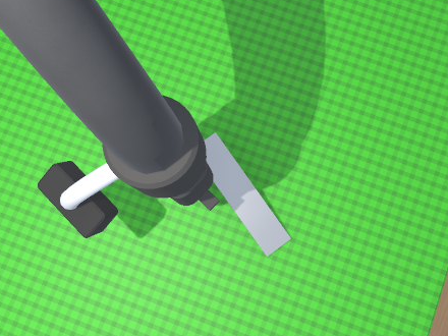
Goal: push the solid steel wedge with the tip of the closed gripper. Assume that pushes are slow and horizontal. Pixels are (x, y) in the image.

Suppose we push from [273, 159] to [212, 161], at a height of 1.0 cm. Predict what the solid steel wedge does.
It slides, and turns counterclockwise by about 20° (seen from above).
